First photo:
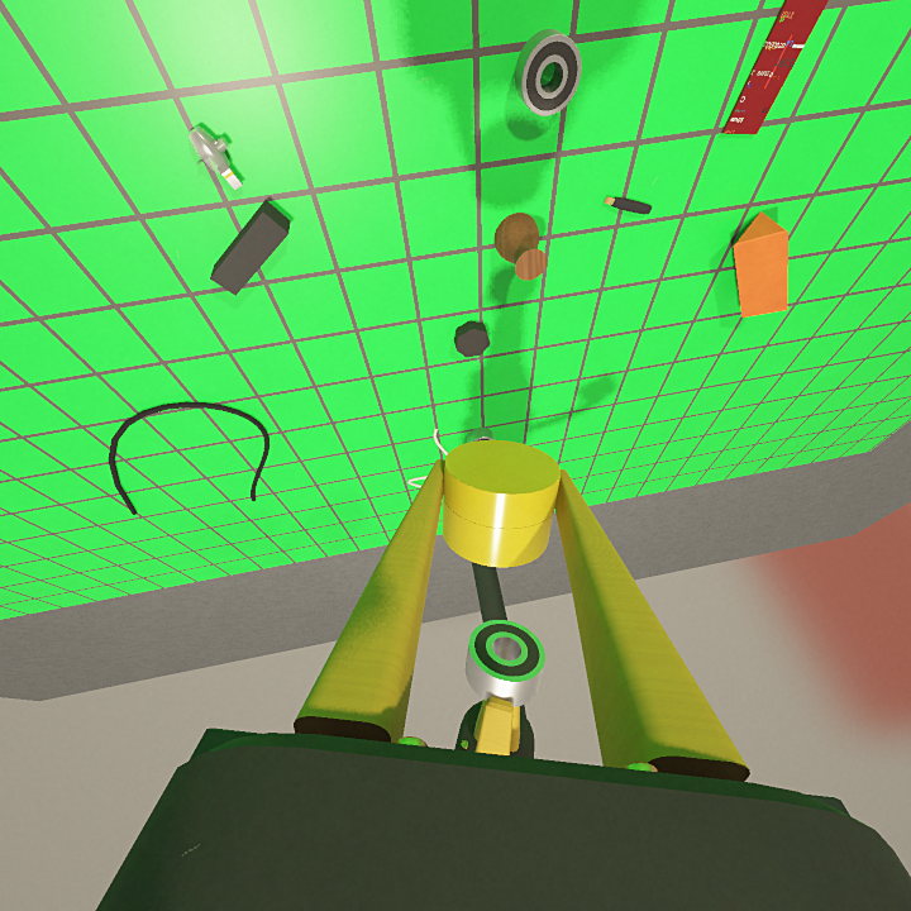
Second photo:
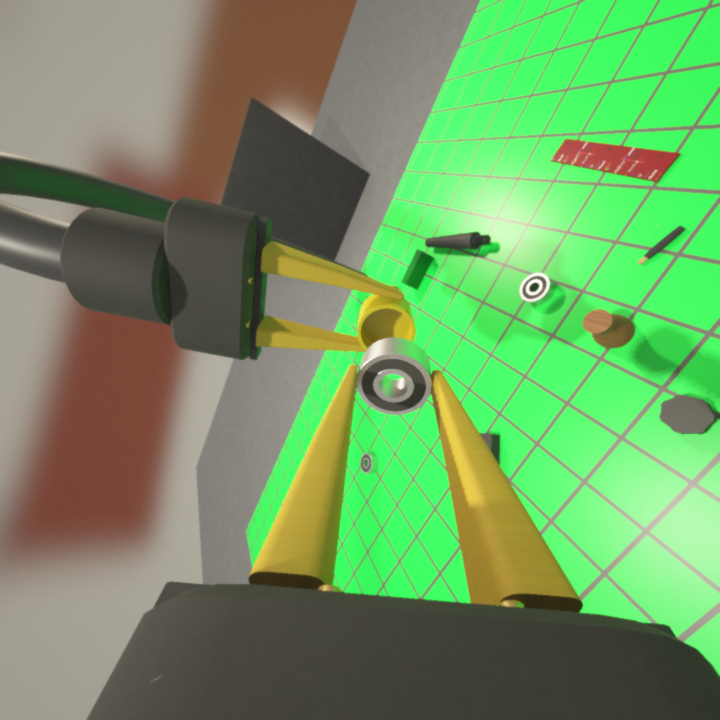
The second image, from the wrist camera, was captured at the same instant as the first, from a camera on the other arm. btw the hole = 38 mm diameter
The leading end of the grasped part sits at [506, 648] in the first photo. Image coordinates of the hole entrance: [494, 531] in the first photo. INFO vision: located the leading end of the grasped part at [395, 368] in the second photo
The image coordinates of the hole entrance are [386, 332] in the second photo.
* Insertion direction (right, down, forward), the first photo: [0.05, -0.89, -0.45]
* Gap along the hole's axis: 69.3 mm
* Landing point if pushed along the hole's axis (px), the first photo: [524, 532]
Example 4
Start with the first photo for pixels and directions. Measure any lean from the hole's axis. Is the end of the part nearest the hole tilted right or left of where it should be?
right
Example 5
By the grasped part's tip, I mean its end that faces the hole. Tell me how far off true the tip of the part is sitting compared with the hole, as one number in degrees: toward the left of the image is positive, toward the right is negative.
-2°
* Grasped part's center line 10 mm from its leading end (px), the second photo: [394, 379]
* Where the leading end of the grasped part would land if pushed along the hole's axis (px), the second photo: [392, 318]
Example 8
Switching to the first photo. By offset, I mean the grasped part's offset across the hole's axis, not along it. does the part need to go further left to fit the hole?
yes
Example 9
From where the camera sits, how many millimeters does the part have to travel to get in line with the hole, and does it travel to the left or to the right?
11.9 mm, to the left
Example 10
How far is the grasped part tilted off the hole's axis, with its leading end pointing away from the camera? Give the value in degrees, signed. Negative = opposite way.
5
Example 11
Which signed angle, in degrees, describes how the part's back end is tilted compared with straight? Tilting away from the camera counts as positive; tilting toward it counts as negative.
-5°
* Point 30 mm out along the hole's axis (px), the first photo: [488, 586]
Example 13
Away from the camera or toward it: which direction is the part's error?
Away from the camera.
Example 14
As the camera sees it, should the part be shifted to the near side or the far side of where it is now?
the near side
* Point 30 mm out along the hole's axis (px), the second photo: [386, 352]
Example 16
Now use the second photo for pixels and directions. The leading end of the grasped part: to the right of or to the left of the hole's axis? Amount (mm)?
4.8 mm right
